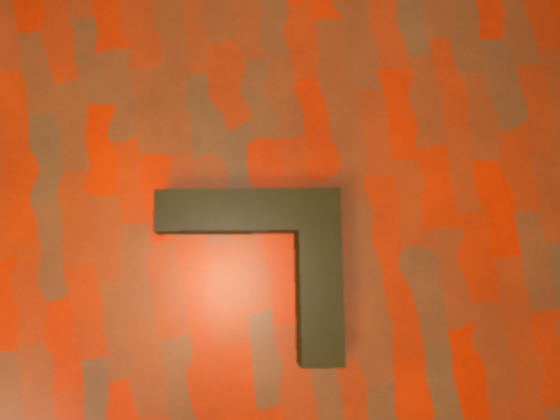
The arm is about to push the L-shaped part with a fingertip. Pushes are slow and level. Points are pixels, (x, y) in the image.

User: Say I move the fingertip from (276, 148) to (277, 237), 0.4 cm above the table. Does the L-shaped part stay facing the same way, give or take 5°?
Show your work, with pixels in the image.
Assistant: In the image, it goes mostly down.
The center of mass is at (276, 247).
The push's line passes through the center of mass.
Pushing down, through the center of mass, slides it with almost no turn.
Answer: Yes
